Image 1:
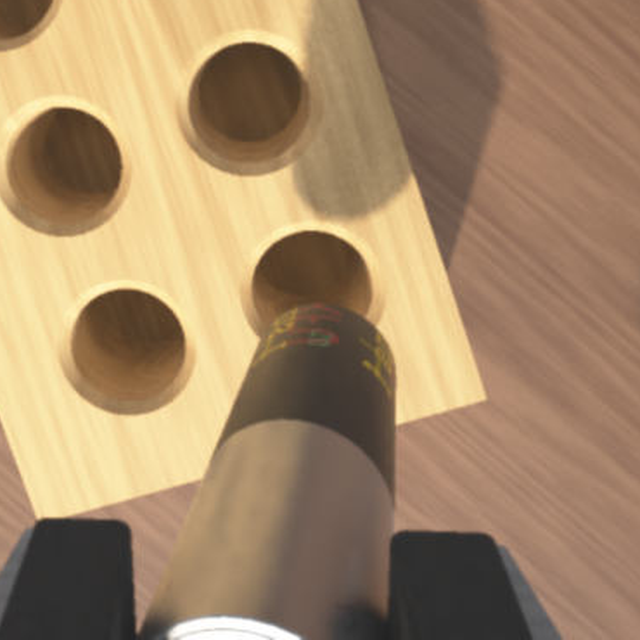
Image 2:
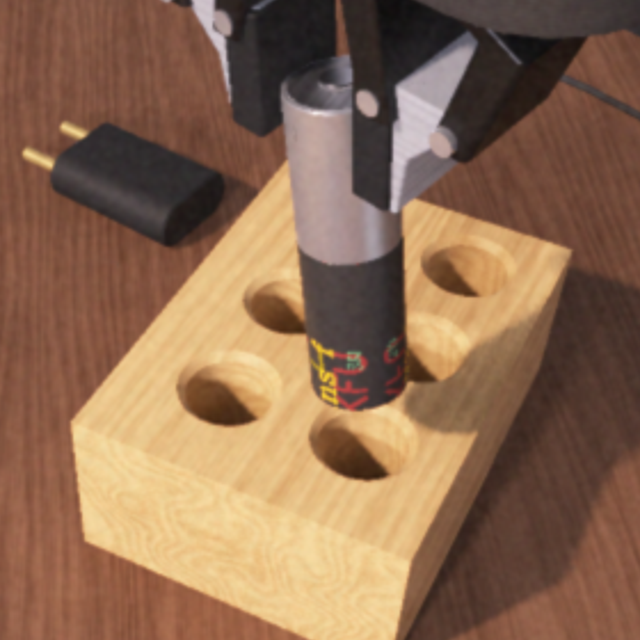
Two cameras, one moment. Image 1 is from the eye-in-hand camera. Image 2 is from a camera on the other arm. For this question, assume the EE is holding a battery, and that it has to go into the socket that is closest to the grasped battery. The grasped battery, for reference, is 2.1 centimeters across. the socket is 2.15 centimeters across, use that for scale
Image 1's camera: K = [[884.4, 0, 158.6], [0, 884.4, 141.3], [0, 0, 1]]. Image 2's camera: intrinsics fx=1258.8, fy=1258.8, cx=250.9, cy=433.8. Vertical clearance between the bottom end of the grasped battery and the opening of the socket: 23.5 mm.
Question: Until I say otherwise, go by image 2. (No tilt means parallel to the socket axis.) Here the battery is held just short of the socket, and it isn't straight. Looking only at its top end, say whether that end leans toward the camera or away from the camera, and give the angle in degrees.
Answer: Away from the camera, 4°
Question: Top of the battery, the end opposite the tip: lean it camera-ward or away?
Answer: Camera-ward
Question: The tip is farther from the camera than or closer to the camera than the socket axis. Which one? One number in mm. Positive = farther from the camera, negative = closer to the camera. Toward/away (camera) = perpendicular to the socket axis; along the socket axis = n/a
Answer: -4.2
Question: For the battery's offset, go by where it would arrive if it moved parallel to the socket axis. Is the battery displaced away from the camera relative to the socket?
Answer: No
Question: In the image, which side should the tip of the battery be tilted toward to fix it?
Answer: Left
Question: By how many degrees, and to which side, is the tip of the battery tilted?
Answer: 9° to the right
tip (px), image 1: [324, 369]
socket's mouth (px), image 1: [312, 292]
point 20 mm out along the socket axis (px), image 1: [321, 329]
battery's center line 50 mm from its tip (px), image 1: [280, 578]
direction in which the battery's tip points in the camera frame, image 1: [0.26, -0.16, 0.95]
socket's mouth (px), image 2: [363, 439]
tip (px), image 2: [359, 379]
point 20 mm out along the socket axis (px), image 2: [372, 379]
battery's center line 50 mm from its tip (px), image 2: [345, 179]
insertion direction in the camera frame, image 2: [-0.03, 0.67, 0.75]
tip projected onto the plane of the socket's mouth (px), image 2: [350, 451]
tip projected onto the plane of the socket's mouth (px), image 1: [313, 319]
